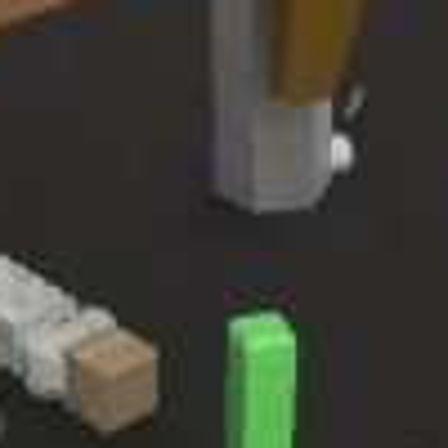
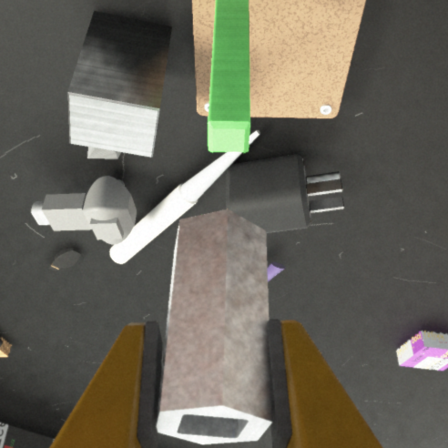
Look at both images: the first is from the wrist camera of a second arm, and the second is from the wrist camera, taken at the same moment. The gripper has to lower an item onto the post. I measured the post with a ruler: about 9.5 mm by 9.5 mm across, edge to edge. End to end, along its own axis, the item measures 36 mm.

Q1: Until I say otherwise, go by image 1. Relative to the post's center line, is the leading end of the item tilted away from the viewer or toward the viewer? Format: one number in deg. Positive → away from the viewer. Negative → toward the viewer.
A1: 1
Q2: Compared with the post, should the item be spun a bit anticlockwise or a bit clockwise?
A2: anticlockwise
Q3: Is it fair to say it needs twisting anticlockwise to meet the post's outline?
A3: Yes
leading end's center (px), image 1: (273, 188)
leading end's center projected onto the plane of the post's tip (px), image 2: (222, 141)
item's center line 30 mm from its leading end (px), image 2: (213, 388)
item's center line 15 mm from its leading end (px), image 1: (273, 103)
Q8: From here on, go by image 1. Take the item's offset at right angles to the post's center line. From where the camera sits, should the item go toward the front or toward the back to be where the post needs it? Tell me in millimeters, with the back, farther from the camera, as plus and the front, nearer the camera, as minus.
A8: +1.1 mm
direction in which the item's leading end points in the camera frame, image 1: [0.01, 0.90, 0.44]
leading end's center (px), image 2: (219, 238)
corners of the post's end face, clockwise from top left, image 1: (233, 318), (275, 310), (292, 333), (249, 341)
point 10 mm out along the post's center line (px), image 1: (264, 275)
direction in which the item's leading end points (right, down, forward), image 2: [0.04, -0.78, 0.62]
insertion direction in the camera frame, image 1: [-0.02, 0.90, 0.43]
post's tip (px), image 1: (262, 325)
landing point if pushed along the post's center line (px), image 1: (267, 329)
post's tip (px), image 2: (228, 140)
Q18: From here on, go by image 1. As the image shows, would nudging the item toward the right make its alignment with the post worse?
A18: Yes
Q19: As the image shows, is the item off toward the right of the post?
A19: Yes
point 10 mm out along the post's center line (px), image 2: (227, 173)
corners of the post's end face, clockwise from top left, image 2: (211, 127), (246, 128), (245, 153), (211, 152)
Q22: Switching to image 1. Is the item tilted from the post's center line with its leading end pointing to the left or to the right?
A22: right
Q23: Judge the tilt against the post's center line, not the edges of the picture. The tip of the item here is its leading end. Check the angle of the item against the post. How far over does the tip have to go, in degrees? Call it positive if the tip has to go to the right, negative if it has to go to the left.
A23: -2°
